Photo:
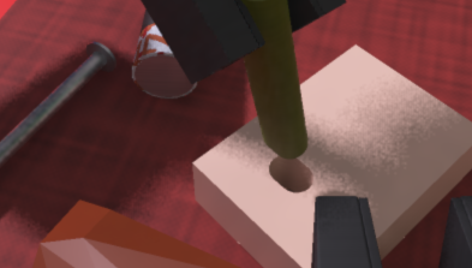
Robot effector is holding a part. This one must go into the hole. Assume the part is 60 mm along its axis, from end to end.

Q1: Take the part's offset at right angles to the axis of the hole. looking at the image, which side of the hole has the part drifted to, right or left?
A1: left
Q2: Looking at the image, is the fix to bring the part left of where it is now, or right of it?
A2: The fix is to bring it right.
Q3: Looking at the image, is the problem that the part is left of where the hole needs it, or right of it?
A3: It's left of it.
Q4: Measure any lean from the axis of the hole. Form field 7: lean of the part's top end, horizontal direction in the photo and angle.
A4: Left, 8°
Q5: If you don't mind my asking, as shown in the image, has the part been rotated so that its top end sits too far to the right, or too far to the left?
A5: Its top end sits 8° too far to the left.
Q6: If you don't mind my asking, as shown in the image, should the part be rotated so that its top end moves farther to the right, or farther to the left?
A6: Its top end should move 8° farther to the right.
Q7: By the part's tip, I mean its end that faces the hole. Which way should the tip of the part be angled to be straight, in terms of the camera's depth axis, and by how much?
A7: Toward the camera, 9°
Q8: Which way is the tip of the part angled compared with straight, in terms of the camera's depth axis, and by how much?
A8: Away from the camera, 9°
